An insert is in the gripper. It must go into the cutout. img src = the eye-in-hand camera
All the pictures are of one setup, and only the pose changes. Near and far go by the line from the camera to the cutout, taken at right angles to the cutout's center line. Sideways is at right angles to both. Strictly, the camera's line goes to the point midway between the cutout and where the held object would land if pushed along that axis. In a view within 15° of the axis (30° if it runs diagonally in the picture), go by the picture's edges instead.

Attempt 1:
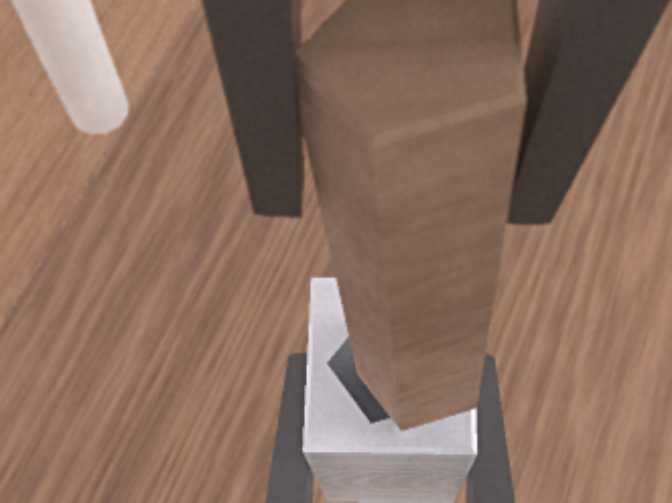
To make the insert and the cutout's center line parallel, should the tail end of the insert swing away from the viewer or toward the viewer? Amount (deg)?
toward, 4°

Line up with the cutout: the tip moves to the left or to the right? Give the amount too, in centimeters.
left, 0.7 cm

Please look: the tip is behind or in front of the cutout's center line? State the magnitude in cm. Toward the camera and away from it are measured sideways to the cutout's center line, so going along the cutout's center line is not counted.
in front, 0.3 cm
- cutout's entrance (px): (392, 363)
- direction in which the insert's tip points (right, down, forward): [0.12, 0.39, 0.91]
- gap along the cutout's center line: 0.2 cm

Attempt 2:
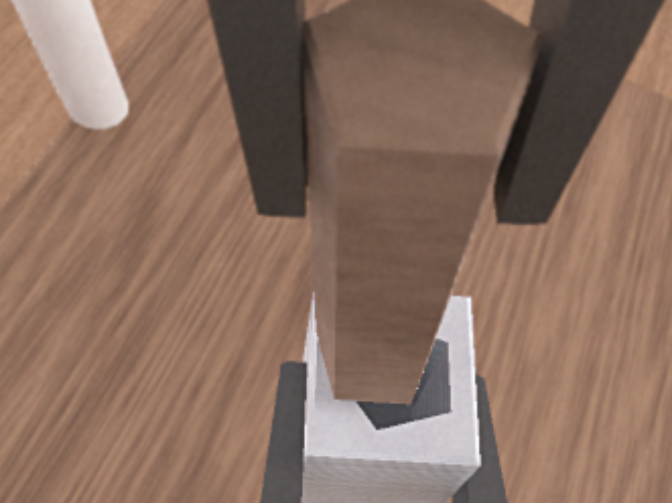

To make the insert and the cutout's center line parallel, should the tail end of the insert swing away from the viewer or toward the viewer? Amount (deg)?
away, 7°

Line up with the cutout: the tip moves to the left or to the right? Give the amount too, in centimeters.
right, 0.6 cm

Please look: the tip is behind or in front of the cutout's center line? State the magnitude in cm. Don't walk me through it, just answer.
behind, 0.1 cm
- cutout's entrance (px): (397, 372)
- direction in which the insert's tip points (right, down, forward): [0.00, 0.32, 0.95]
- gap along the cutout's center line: 0.3 cm

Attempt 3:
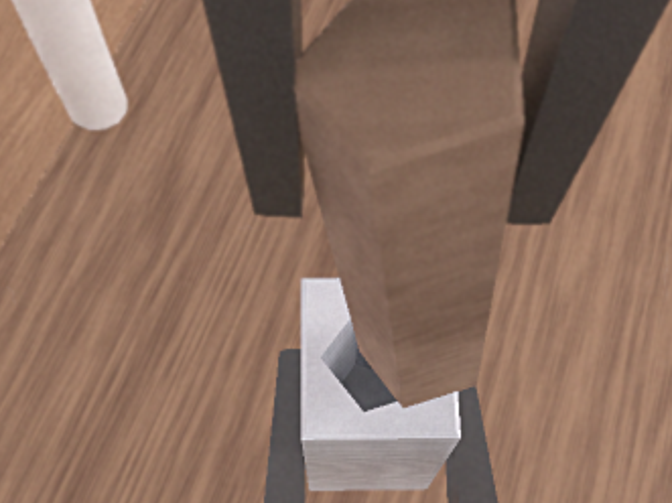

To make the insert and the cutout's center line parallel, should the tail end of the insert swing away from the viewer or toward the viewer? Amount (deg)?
away, 3°

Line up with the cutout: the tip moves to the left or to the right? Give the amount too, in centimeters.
left, 0.9 cm

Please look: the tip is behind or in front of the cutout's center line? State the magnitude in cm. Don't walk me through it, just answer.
in front, 0.3 cm
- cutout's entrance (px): (381, 356)
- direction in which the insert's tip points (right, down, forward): [0.13, 0.31, 0.94]
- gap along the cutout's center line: 1.6 cm

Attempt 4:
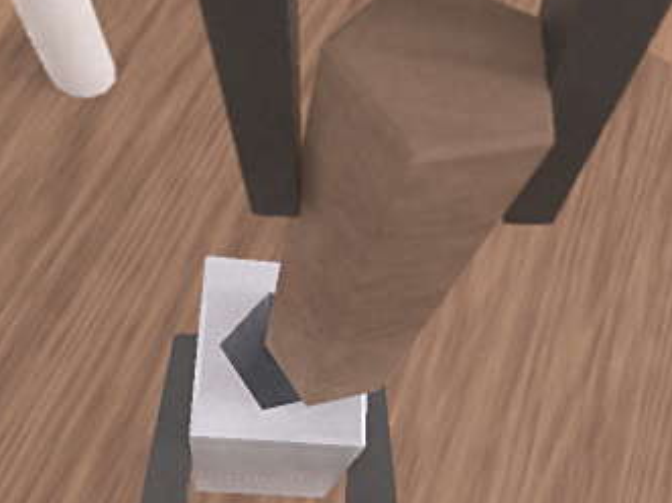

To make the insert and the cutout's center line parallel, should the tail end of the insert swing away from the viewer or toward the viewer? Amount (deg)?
0°

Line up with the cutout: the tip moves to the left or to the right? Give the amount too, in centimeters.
left, 0.9 cm
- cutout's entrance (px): (286, 350)
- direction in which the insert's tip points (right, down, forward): [-0.16, 0.31, 0.94]
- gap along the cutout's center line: 0.2 cm

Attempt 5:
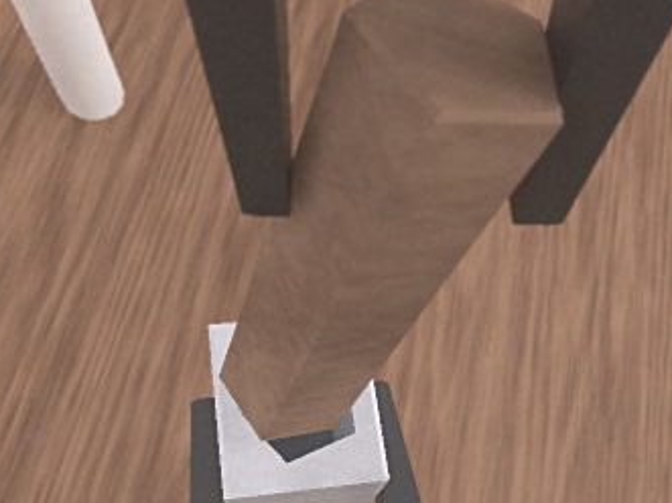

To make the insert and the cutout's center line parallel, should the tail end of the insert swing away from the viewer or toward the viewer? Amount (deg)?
toward, 9°

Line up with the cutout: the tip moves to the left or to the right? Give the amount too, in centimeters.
right, 0.4 cm

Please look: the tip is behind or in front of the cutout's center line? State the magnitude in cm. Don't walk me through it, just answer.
in front, 0.2 cm
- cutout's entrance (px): (299, 402)
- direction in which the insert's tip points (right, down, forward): [-0.29, 0.44, 0.85]
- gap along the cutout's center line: 1.4 cm

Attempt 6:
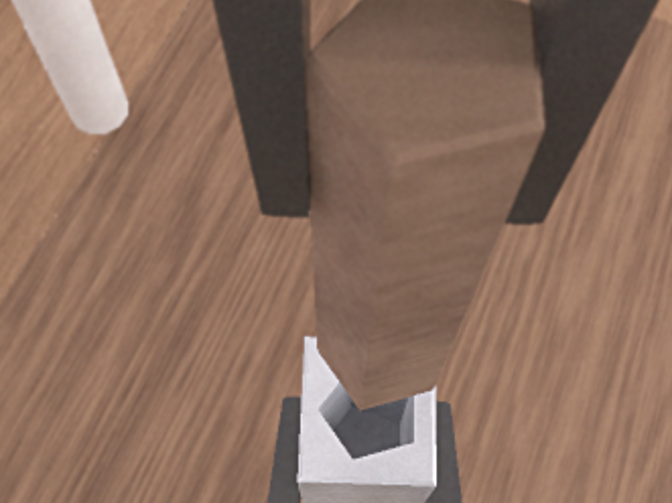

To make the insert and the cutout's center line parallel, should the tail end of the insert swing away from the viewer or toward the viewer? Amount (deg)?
0°

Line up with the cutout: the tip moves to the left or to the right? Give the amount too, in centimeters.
0.0 cm

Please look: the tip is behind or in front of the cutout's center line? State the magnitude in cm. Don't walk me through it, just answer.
0.0 cm
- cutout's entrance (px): (370, 410)
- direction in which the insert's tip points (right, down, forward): [0.00, 0.32, 0.95]
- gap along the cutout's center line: 4.3 cm

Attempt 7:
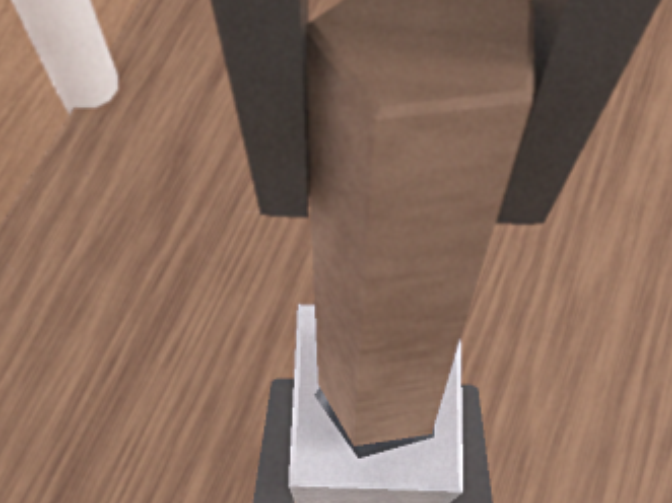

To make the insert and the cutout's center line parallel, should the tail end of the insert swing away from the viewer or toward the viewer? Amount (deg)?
toward, 10°

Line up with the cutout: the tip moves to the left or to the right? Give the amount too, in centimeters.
0.0 cm

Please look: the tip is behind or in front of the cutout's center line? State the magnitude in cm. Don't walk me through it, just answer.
0.0 cm
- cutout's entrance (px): (380, 397)
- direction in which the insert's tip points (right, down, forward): [0.00, 0.46, 0.89]
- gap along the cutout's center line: 0.4 cm

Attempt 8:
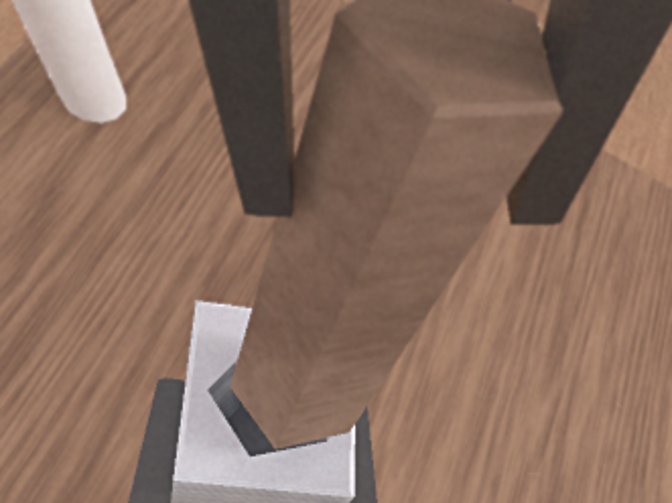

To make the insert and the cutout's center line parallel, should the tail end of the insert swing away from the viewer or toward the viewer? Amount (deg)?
toward, 4°

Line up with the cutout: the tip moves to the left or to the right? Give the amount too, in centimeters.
left, 0.4 cm
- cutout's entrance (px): (275, 397)
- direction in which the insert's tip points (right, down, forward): [-0.26, 0.46, 0.85]
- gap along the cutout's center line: 0.4 cm
